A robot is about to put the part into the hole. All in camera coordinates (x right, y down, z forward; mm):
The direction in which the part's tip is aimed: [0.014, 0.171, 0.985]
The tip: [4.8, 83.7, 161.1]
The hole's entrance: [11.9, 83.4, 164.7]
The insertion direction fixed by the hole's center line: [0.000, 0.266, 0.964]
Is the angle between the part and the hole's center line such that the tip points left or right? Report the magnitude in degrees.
1° right
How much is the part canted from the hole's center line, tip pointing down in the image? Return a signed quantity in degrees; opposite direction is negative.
-6
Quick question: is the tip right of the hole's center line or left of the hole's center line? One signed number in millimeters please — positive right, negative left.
-7.1
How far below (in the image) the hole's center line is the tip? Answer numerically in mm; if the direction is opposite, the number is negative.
+1.3
